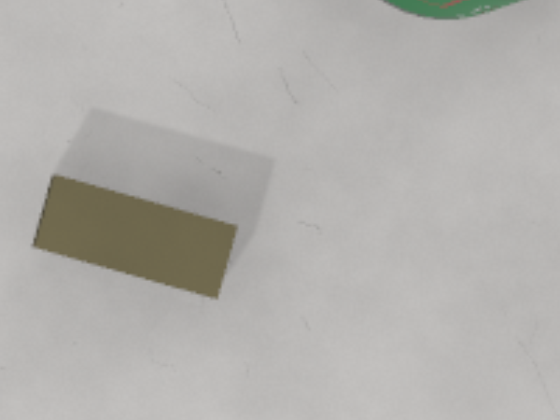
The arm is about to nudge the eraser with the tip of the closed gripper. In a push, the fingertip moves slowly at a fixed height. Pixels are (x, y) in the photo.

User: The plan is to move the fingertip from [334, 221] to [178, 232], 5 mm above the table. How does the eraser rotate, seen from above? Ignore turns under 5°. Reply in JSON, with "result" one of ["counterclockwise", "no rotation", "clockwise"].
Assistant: {"result": "no rotation"}

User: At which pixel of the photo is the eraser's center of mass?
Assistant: [133, 236]

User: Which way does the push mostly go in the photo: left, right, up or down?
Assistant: left
